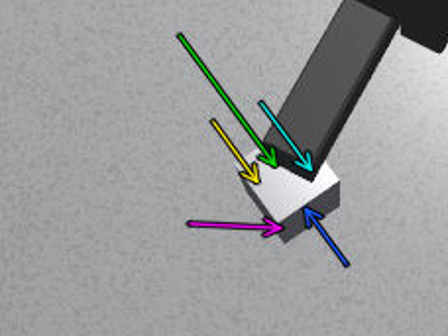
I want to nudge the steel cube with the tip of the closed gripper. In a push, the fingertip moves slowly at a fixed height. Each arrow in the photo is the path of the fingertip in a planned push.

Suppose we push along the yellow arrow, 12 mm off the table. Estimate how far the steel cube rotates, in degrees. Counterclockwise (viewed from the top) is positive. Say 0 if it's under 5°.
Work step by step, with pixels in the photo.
The push goes from (213, 121) to (257, 181).
In the photo, it goes mostly down.
The center of mass is at (290, 186).
The push's line passes left of the center of mass.
Pushing down, left of the center of mass, turns it counterclockwise.
Answer: 27
